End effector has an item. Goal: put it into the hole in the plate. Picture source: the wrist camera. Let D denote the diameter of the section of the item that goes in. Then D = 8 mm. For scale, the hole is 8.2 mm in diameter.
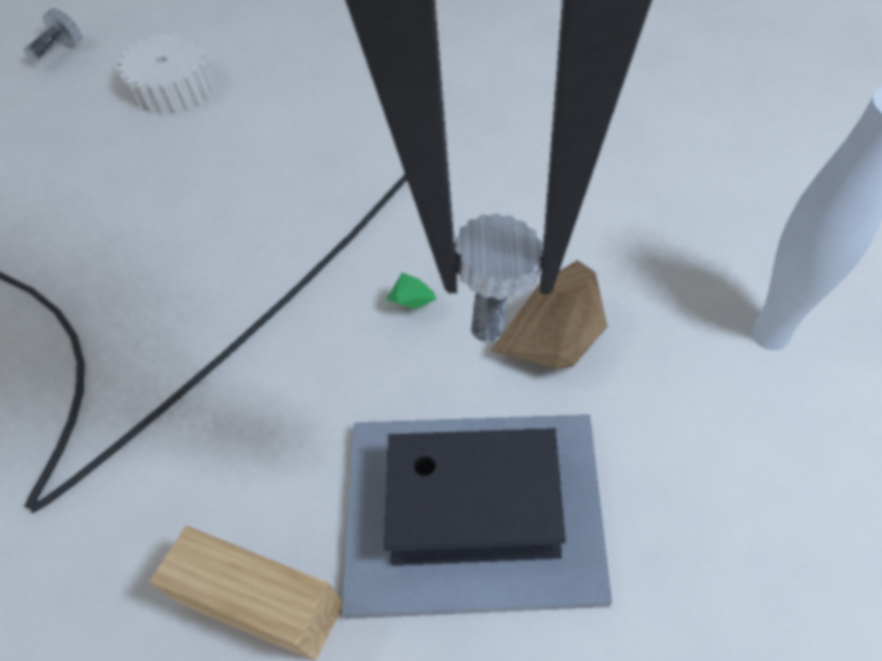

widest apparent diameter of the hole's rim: 23 px
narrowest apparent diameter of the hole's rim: 20 px
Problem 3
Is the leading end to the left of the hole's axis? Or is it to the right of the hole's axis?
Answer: right
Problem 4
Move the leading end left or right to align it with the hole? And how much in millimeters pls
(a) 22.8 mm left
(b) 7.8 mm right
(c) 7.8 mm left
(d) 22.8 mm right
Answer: a
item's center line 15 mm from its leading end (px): (492, 291)
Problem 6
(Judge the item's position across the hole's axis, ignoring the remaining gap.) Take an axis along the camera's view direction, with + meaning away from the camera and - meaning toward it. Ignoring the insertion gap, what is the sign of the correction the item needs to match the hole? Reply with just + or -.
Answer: +
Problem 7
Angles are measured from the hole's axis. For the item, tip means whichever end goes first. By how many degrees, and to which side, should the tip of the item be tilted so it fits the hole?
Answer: 7° to the right
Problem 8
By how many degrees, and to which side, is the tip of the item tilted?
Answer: 7° to the left
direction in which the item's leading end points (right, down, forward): [-0.14, 0.46, 0.88]
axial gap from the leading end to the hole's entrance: 86.2 mm
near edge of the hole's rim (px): (425, 476)
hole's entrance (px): (424, 466)
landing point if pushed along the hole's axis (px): (489, 477)
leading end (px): (485, 330)
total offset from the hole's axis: 24.1 mm
